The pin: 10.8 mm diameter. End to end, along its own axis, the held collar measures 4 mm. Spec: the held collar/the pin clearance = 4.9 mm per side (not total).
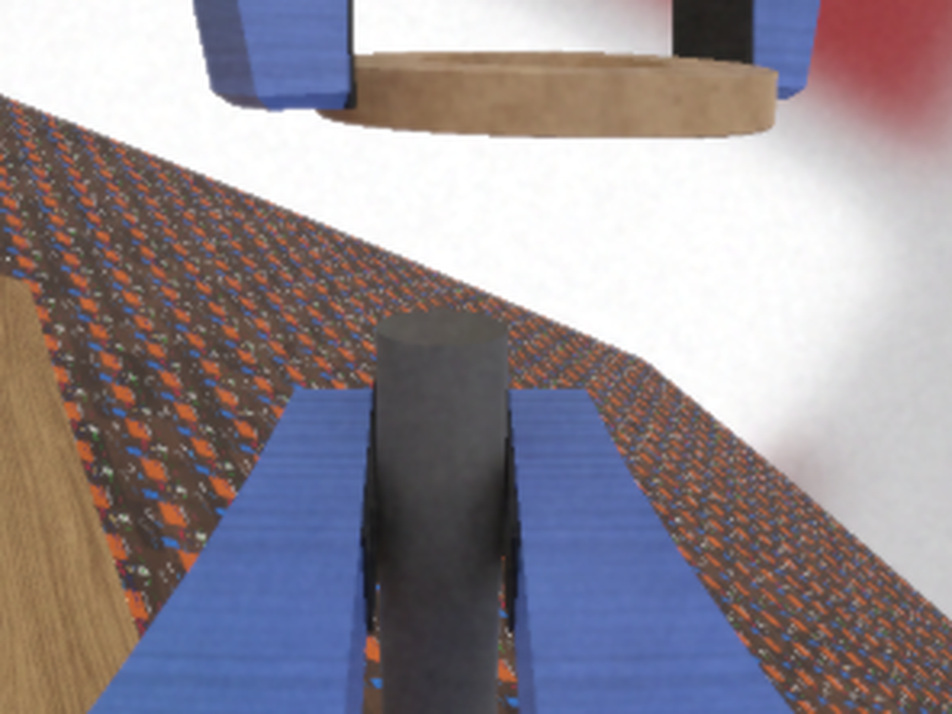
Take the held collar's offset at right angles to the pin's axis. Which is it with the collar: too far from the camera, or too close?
Too far from the camera, 5.7 mm.
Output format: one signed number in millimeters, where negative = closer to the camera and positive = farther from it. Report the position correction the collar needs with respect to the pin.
-5.7
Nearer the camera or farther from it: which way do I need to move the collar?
Nearer the camera.
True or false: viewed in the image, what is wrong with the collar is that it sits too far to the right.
True
